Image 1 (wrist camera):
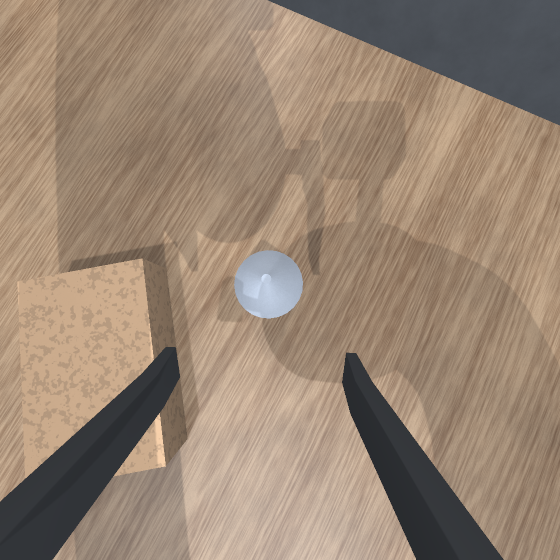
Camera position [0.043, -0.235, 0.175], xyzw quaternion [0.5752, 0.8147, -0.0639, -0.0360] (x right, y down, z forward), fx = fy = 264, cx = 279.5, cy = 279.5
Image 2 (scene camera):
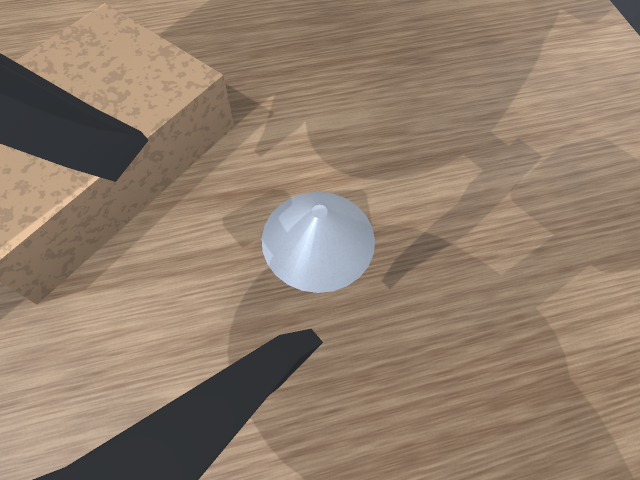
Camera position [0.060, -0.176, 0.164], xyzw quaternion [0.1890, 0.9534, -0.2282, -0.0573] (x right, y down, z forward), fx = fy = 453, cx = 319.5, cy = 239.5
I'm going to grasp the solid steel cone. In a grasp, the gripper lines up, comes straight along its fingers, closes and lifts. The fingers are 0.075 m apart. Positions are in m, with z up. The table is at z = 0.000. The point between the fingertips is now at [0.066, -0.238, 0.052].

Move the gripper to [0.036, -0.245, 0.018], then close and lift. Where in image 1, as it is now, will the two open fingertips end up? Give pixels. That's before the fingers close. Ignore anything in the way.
[209, 301] and [335, 305]

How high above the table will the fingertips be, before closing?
0.018 m

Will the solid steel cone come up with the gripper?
No

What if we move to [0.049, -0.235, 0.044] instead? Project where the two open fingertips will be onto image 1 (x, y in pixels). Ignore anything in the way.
[203, 329] and [356, 334]
